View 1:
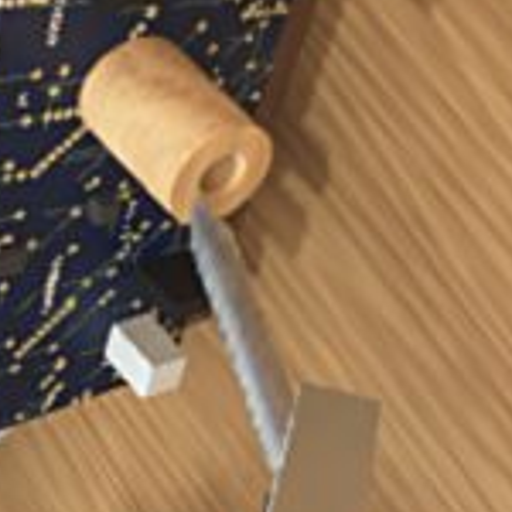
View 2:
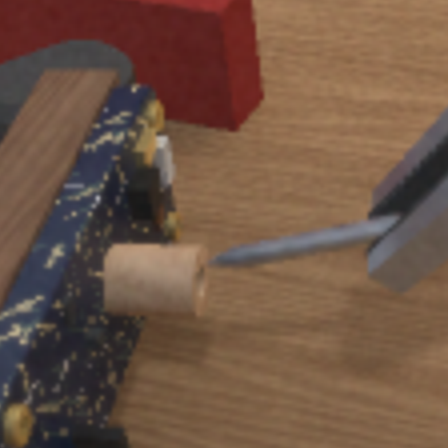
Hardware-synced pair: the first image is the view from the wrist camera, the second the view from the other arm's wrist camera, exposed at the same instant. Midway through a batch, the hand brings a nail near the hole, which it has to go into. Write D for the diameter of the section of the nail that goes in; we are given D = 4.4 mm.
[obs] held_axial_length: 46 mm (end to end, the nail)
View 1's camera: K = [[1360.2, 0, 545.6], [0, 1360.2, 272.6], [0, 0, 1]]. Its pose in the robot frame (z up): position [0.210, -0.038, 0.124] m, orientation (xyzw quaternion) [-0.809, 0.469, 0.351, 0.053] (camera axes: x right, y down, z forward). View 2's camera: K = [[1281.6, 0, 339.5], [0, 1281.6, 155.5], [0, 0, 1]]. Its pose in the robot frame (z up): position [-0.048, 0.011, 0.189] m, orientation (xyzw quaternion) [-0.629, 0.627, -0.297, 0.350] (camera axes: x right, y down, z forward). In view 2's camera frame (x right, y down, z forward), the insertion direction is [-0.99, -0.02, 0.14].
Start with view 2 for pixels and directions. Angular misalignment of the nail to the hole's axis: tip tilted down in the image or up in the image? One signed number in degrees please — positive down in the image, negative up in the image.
11

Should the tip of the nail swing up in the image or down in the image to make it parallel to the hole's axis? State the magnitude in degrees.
11° up
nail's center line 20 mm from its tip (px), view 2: [301, 245]

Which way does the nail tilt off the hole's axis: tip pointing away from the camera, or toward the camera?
away

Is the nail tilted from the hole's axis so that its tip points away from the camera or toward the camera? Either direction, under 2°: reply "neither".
away
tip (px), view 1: [195, 193]
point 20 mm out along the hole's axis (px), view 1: [339, 293]
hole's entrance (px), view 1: [221, 176]
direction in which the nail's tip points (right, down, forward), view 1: [-0.40, -0.74, 0.54]
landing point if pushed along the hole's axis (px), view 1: [186, 185]
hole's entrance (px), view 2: [201, 282]
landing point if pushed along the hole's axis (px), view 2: [198, 263]
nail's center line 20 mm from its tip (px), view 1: [248, 339]
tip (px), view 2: [205, 263]
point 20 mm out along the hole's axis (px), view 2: [307, 286]
